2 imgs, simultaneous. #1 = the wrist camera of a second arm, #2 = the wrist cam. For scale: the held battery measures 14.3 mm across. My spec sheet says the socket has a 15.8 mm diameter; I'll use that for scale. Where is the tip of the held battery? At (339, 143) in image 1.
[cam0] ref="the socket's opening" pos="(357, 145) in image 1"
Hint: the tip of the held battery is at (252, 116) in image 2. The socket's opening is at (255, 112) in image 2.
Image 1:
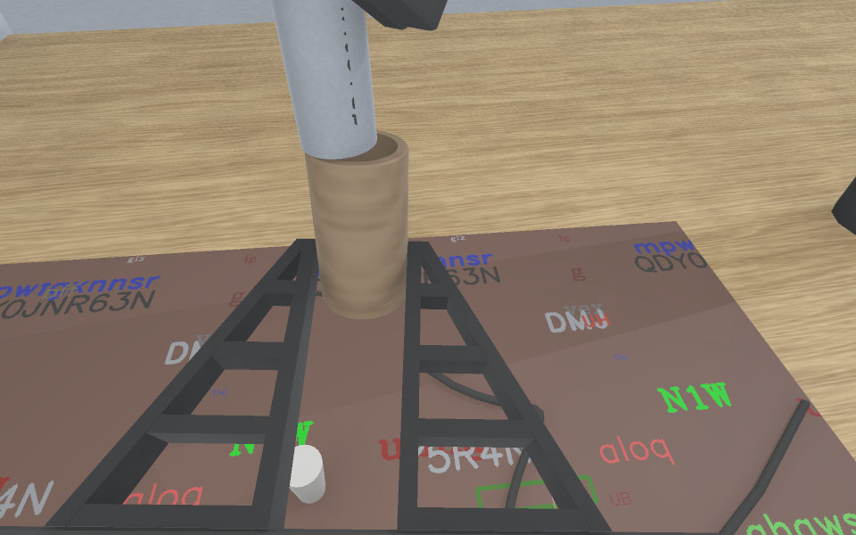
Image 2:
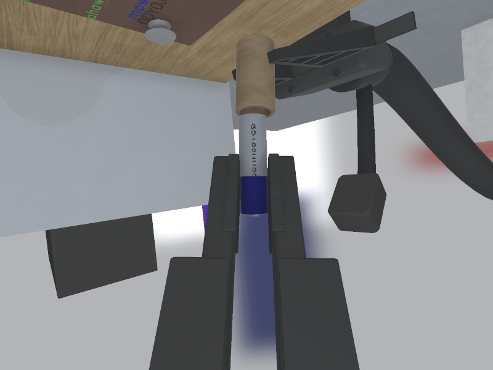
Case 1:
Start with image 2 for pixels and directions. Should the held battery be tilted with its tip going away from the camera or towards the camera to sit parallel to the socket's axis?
away
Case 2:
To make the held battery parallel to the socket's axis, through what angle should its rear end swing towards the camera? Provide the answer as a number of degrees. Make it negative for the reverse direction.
6
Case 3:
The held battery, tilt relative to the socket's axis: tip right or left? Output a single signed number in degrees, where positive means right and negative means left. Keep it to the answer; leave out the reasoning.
-1
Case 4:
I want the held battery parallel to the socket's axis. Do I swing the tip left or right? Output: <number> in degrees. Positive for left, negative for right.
-1
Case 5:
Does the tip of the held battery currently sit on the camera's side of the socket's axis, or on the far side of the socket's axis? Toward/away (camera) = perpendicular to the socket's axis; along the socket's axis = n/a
far side
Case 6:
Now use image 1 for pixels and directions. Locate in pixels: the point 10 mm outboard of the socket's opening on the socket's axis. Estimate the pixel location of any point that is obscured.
(354, 92)
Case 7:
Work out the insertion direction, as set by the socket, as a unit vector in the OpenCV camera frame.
[-0.03, 0.82, 0.58]
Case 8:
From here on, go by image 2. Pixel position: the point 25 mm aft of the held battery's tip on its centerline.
(253, 164)
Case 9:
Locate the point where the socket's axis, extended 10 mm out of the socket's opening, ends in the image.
(255, 132)
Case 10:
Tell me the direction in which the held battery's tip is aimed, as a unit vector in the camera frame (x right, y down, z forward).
[-0.02, -1.00, 0.01]
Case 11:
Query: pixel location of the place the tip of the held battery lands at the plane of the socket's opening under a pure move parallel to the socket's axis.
(252, 114)
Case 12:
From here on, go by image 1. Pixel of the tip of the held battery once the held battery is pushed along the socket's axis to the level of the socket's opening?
(339, 147)
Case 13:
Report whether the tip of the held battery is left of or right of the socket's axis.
left
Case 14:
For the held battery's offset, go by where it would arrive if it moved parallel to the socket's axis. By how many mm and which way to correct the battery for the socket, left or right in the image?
3.2 mm right
